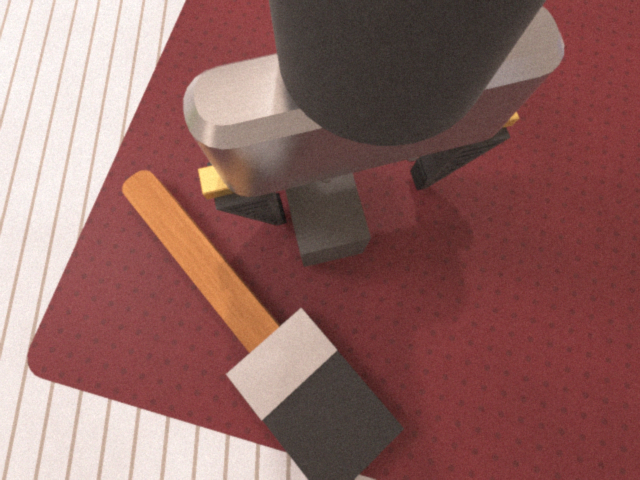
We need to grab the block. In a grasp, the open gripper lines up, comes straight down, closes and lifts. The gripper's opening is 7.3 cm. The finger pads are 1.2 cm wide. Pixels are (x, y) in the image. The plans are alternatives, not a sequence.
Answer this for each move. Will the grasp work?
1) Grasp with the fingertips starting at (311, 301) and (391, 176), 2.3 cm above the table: No.
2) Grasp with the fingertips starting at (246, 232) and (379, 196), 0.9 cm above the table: Yes.
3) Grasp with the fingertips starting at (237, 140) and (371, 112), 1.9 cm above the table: No.
